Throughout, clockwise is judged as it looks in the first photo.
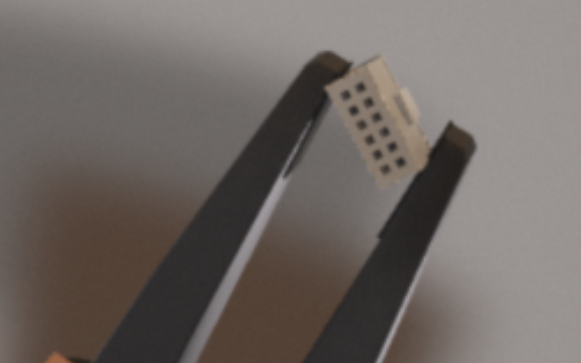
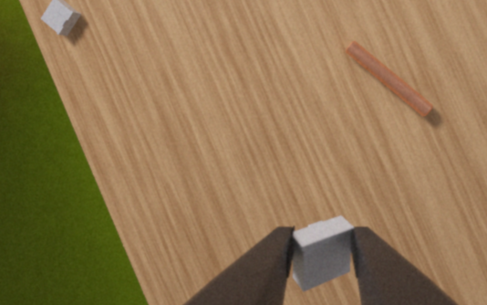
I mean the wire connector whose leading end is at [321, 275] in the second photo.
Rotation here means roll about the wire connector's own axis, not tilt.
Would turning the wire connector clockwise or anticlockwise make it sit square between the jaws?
Anticlockwise
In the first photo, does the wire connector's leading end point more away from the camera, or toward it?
Toward
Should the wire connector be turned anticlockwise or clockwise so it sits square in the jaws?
Anticlockwise
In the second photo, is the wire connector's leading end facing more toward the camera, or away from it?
Away
